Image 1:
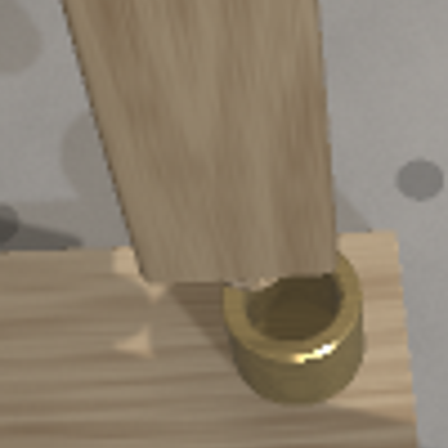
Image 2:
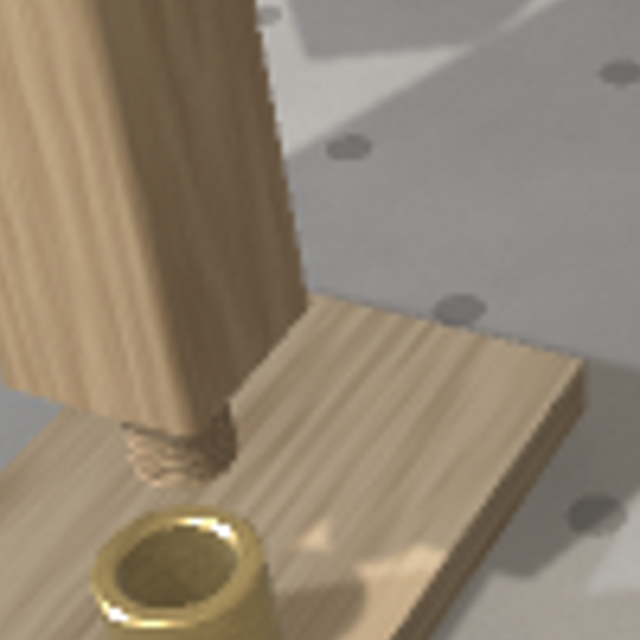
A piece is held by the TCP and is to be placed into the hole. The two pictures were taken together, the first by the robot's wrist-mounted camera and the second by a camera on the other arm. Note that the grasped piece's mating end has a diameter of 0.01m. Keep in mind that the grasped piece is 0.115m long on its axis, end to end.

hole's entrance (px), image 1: (290, 295)
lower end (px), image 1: (247, 253)
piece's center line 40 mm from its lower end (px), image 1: (209, 40)
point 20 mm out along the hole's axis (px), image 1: (278, 211)
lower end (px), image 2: (185, 456)
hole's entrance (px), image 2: (176, 562)
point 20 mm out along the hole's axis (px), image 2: (132, 396)
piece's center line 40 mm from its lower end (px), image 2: (88, 59)
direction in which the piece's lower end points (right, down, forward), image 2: [0.06, 0.69, 0.73]
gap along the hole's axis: 9.9 mm
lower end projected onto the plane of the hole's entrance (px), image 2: (205, 535)
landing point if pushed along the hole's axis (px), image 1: (255, 293)
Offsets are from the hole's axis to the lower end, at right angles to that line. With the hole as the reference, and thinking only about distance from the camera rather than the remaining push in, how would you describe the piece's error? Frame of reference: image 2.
Further from the camera than the target
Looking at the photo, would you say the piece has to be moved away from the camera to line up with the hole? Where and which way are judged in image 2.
No
